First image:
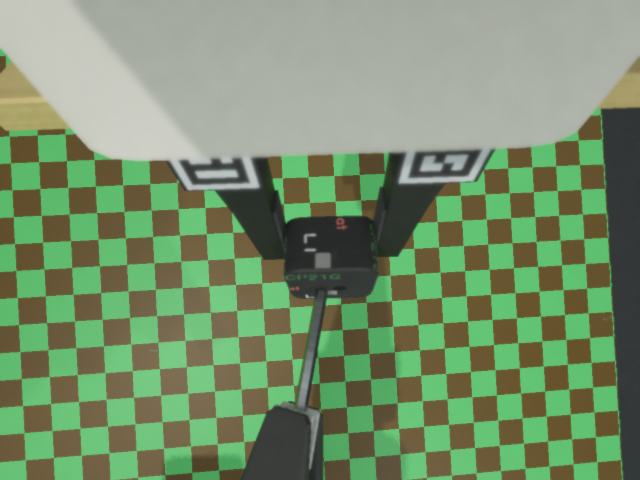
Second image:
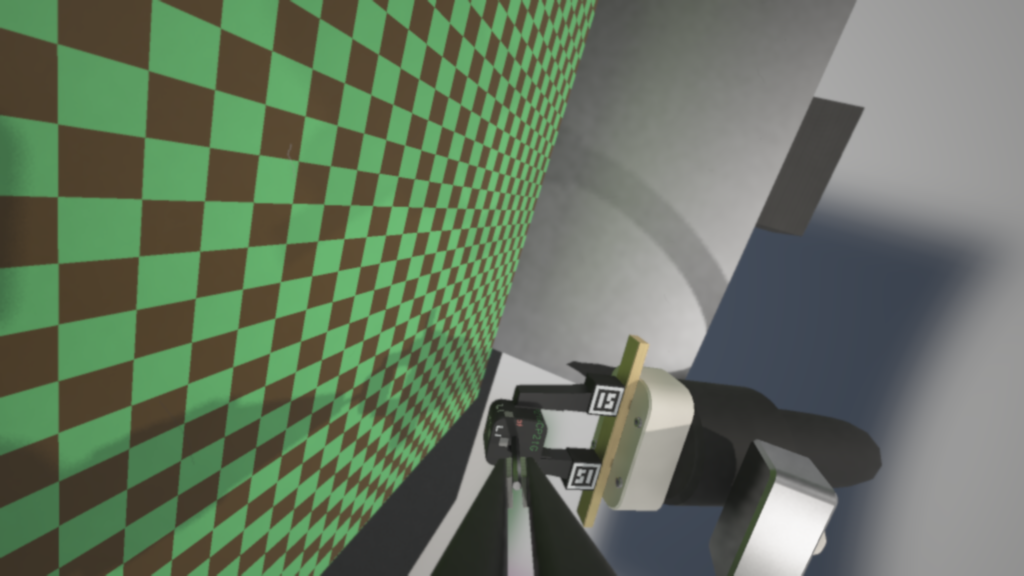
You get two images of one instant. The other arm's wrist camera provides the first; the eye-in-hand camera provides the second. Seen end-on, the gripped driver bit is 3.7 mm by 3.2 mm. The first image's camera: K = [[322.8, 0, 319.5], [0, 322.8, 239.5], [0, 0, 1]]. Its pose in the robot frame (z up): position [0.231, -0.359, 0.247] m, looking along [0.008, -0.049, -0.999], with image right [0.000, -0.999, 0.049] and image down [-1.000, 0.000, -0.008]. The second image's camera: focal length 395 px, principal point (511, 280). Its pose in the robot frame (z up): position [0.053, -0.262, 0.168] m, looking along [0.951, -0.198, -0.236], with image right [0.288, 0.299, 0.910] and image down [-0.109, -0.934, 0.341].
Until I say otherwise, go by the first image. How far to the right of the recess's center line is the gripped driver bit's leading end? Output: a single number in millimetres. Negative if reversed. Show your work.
Leading end at (322, 290), recess at (339, 288)
Gap along the axis ≈ 0.6 mm
Pushed straight in, it lands at (322, 288)
Its miss has a component of 17.6 px left
Scale that way ≈ 3.39 px/mm
Offset = 17.6 / 3.39 = 5.2 mm
So: -5.2
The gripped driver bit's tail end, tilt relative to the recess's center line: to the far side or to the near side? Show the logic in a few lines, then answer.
If it were straight, the gripped driver bit would be seen about 73° from end-on
It's seen about 83° from end-on
Its tail end leans 83 - 73 = 10° to the far side, so its leading end points to the near side
So: far side
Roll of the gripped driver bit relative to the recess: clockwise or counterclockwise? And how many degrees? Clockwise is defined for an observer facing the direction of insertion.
Hard to tell from this view: probably between 25° clockwise and 6° counterclockwise. A closer look or another angle would help.
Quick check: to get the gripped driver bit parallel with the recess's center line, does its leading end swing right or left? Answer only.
left
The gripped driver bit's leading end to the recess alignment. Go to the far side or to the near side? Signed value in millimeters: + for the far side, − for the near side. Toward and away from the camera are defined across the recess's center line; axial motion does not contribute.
0.3
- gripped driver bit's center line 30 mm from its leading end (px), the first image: (302, 400)
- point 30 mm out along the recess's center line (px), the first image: (343, 402)
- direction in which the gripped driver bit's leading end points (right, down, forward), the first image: [0.18, -0.95, 0.26]
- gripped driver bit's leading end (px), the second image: (514, 439)
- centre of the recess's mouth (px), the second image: (511, 448)
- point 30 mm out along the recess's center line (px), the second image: (522, 498)
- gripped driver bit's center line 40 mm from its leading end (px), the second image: (516, 485)
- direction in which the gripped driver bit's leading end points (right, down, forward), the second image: [-0.01, -0.01, 1.00]
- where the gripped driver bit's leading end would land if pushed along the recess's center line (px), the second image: (514, 438)
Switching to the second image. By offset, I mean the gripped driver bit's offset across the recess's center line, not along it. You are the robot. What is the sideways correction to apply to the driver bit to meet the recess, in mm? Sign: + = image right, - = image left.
-2.3 mm
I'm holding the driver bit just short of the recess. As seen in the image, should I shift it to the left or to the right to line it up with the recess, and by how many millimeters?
To the left, 2.3 mm
